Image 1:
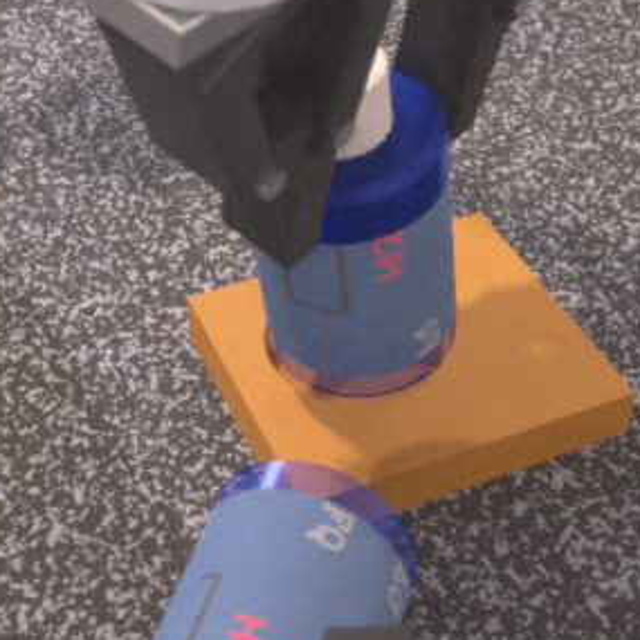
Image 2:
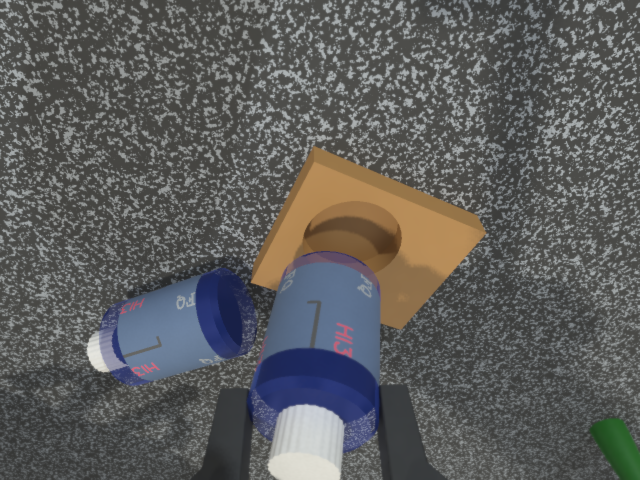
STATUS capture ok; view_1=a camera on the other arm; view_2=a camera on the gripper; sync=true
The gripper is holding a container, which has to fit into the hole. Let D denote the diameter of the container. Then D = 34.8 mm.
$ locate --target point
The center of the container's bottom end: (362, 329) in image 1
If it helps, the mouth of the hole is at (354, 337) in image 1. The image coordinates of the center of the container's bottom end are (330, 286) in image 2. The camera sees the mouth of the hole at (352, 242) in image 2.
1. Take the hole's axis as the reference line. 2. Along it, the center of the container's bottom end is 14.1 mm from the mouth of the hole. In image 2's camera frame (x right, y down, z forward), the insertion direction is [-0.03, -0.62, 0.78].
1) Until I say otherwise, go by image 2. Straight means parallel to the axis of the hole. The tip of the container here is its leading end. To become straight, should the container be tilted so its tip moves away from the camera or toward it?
It should be tilted so its tip moves toward the camera.
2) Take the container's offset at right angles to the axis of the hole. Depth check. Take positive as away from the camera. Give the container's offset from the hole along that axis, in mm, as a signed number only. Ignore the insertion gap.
+7.4
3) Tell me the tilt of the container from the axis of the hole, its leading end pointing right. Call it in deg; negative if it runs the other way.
8
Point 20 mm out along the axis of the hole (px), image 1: (357, 263)
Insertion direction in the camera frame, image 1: [0.04, 0.79, 0.61]
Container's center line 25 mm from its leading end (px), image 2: (322, 342)
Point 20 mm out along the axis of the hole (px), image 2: (357, 280)
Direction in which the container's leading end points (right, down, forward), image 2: [0.12, -0.60, 0.79]
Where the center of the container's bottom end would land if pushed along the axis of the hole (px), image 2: (328, 260)
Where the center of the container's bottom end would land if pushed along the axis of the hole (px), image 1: (360, 381)
